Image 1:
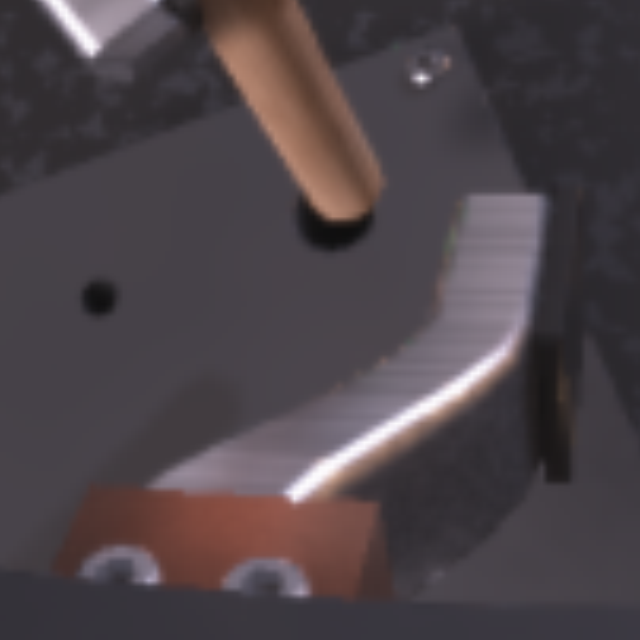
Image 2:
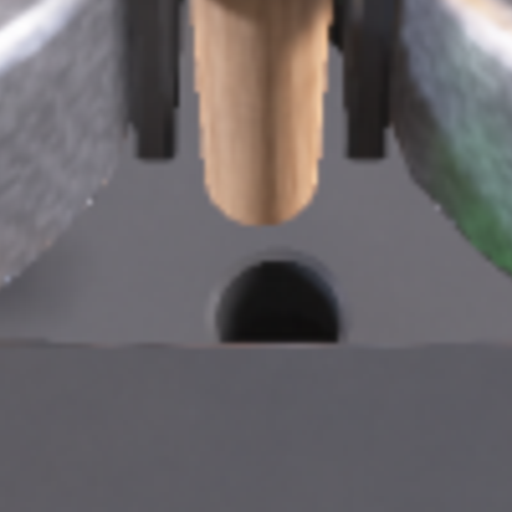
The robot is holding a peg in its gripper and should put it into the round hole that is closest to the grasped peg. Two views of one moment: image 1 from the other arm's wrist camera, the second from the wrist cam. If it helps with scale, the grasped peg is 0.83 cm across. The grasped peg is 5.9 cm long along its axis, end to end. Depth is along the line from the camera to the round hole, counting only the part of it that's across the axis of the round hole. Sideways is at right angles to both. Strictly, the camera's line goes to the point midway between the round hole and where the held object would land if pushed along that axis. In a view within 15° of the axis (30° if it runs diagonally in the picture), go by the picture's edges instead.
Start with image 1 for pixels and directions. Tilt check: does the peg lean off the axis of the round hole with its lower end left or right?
Right
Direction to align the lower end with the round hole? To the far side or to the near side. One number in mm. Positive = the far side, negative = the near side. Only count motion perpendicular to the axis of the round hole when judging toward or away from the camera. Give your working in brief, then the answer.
Image 1: lower end at (345,184), round hole at (333,209)
Image 2: lower end at (261,173), round hole at (278,317)
Let g be the gap along the axis, d the offset away from image 1's camera, and s the offset to the right in image 1
s ≈ 2.5 mm
In image 1 it looks 1.9 mm out along the axis: 0.46 g + 0.89 d - 0.01 s = 1.9
In image 2 it looks 10.8 mm out along the axis: 0.25 g - 0.88 d + 0.4 s = 10.8
Solving: g = 16.6 mm, d = -6.4 mm
Answer: 6.4
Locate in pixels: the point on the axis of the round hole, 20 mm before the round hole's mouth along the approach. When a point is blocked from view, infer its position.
(296,133)
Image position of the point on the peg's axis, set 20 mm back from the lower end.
(298,102)
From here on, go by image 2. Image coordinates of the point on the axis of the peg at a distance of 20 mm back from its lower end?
(261,76)
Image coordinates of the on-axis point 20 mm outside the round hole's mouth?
(267,248)
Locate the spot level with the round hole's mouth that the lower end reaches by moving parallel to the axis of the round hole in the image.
(270,236)
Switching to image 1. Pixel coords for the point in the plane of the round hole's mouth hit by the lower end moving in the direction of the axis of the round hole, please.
(372,243)
